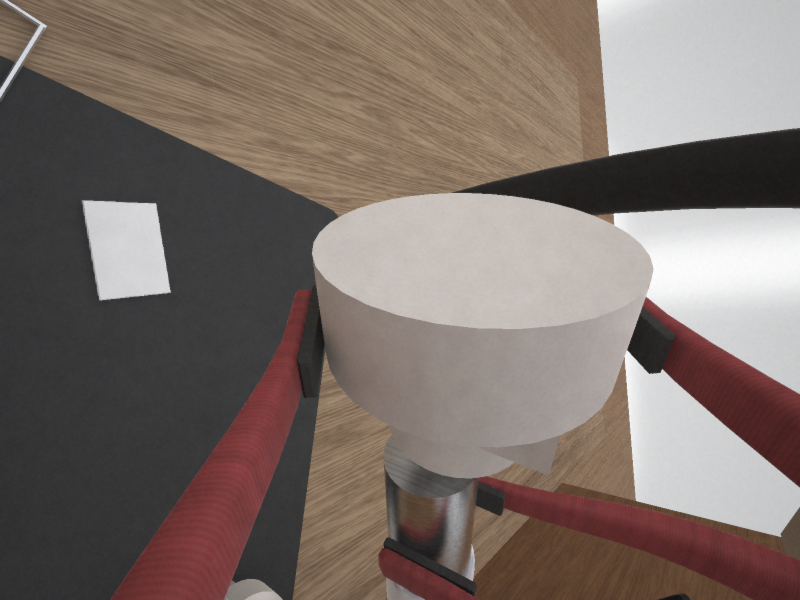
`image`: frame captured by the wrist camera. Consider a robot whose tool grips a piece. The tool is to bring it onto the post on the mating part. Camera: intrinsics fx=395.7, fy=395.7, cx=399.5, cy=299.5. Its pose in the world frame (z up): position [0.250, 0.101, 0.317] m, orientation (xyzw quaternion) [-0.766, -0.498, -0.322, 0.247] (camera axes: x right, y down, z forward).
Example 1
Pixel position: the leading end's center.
(457, 416)
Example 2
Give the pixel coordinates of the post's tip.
(431, 454)
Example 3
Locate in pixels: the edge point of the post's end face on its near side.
(428, 497)
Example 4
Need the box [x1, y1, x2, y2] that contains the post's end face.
[383, 419, 479, 497]
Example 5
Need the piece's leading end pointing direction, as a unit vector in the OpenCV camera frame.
[0.01, 0.86, 0.51]
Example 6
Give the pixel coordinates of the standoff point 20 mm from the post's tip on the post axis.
(432, 394)
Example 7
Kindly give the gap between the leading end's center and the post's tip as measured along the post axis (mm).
12
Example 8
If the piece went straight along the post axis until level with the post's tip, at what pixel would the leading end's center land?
(455, 452)
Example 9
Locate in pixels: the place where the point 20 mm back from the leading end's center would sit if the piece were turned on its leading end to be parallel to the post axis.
(461, 349)
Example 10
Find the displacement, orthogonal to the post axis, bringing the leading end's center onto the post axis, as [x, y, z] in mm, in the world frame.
[-1.6, -4.1, -4.3]
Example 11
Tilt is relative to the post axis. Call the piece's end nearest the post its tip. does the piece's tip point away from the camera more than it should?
yes
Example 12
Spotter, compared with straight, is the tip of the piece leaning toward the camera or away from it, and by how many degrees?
Away from the camera, 3°
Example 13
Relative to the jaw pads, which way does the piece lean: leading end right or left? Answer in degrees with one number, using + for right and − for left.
0
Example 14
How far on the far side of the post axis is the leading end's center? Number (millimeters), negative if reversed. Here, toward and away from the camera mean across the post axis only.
1
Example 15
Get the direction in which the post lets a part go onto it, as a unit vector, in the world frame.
[0.94, 0.00, -0.35]
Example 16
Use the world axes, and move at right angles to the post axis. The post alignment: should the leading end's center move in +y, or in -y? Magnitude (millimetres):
4 mm -y
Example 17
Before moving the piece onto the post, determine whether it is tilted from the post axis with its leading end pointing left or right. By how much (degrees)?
1 deg left
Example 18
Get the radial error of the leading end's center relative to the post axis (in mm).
6
